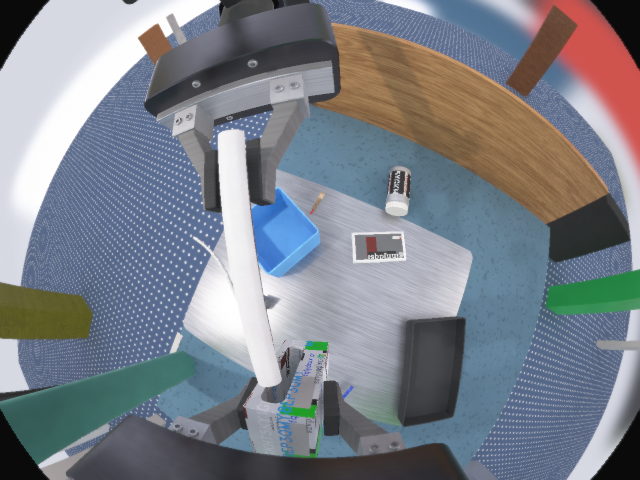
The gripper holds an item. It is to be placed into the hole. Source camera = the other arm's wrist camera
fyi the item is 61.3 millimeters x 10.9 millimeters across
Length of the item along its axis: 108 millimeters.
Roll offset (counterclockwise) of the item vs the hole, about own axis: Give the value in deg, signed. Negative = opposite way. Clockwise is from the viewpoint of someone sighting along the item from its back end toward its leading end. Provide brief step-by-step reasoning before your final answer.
Across its leading end, its midline runs from [256, 355] to [275, 352]
Matched to the hole, that would run from [257, 353] to [275, 354]
So it's rolled about 22° counterclockwise
Answer: 22

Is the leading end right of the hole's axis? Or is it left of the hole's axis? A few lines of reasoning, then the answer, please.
Leading end at [266, 353], hole at [286, 369]
Gap along the axis ≈ 11.4 mm
Pushed straight in, it lands at [267, 370]
Its miss has a component of 18.5 px left
Scale that way ≈ 1.73 px/mm
Offset = 18.5 / 1.73 = 10.7 mm
Answer: left

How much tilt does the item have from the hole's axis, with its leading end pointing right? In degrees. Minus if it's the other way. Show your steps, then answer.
Leading end at [266, 353]
50 mm back along its center line: [247, 267]
If it were straight, that would be at [261, 265]
The difference has a component of 13.0 px left
At about 1.95 px/mm, that's 13.0 / 1.95 = 6.7 mm
Its back end leans asin(6.7 / 50) = 8° that way, so its leading end points right
Answer: 8

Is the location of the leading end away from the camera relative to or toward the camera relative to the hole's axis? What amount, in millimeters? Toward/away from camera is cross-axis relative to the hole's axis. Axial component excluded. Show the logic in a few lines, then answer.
Leading end at [266, 353], hole at [286, 369]
Gap along the axis ≈ 11.4 mm
Pushed straight in, it lands at [267, 370]
Its miss has a component of 0.1 px toward the camera
Scale that way ≈ 0.91 px/mm
Offset = 0.1 / 0.91 = 0.1 mm
Answer: toward, 0.1 mm

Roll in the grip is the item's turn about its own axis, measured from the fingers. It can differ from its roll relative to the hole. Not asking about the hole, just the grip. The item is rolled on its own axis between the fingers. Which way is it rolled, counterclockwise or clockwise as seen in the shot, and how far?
Counterclockwise, 22°

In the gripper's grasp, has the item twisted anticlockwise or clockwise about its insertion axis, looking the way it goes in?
Anticlockwise

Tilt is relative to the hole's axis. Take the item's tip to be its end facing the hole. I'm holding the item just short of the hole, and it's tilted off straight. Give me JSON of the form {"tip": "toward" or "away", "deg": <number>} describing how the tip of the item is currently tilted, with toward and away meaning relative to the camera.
{"tip": "away", "deg": 2}

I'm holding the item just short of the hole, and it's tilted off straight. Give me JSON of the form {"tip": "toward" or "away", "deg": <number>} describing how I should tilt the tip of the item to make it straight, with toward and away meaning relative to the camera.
{"tip": "toward", "deg": 2}
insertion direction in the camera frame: [0.00, 1.00, 0.01]
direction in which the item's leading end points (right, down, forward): [0.12, 0.99, 0.06]
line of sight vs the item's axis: 60 degrees
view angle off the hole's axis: 57 degrees
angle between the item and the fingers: 4 degrees
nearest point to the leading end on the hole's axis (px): [285, 353]
